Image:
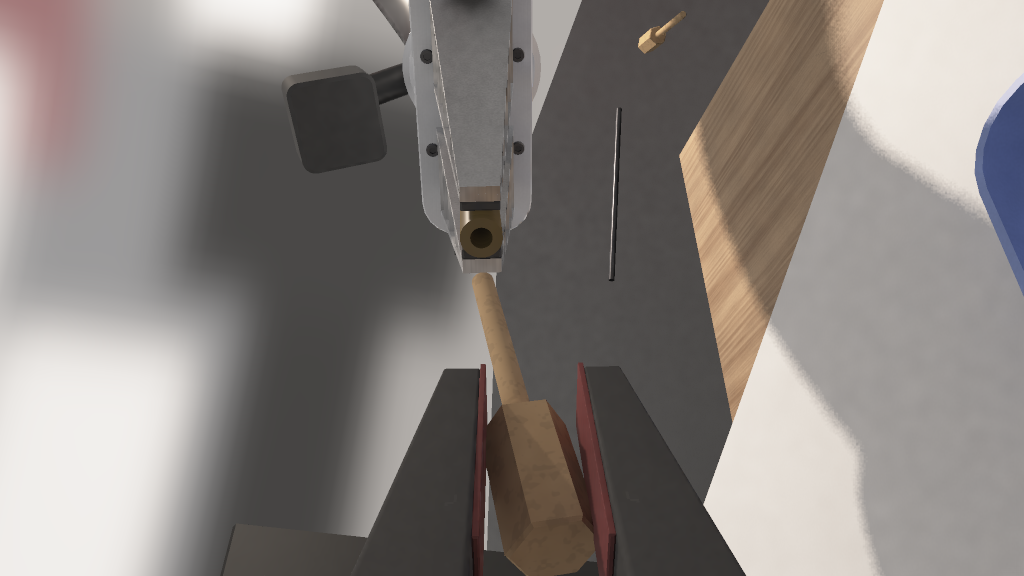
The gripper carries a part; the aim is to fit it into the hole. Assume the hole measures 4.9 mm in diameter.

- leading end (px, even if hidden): [482, 280]
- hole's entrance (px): [481, 238]
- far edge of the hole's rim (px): [481, 248]
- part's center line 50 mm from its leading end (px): [531, 461]
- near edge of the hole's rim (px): [480, 227]
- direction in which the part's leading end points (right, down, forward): [-0.19, -0.56, 0.81]
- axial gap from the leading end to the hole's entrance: 12.2 mm
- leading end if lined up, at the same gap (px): [482, 262]
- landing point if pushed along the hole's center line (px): [481, 255]
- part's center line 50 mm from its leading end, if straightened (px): [490, 434]

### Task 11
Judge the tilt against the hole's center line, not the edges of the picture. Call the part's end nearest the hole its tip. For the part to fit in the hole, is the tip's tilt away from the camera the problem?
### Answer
No

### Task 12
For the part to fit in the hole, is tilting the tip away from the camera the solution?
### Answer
Yes

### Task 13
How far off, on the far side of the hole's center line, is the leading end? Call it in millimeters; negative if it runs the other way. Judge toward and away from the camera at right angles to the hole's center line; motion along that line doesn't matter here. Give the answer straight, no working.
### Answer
+4.1

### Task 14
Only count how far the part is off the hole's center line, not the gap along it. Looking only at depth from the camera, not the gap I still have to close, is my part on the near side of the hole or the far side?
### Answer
It's on the far side.

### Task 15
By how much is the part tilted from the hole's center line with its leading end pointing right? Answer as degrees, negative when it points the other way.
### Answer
-6.9

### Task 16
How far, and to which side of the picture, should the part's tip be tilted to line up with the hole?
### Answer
6.9° to the right
